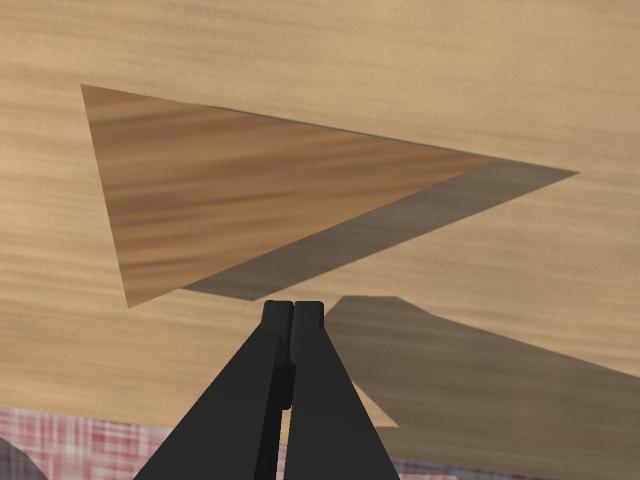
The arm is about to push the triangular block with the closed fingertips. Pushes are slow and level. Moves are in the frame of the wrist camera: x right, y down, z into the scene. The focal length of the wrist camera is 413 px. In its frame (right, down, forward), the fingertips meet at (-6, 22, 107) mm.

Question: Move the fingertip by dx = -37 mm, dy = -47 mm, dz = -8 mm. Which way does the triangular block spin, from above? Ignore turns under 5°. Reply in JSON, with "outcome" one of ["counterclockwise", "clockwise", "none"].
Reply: {"outcome": "clockwise"}

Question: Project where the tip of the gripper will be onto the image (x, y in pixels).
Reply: (141, 134)

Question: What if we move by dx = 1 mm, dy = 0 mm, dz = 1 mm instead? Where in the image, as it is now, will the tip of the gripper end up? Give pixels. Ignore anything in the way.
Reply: (299, 323)

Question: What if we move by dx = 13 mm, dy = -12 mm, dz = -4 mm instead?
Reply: (345, 282)

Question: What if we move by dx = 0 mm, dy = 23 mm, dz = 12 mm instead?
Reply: (298, 396)

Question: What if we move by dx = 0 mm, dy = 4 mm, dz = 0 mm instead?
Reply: (295, 341)
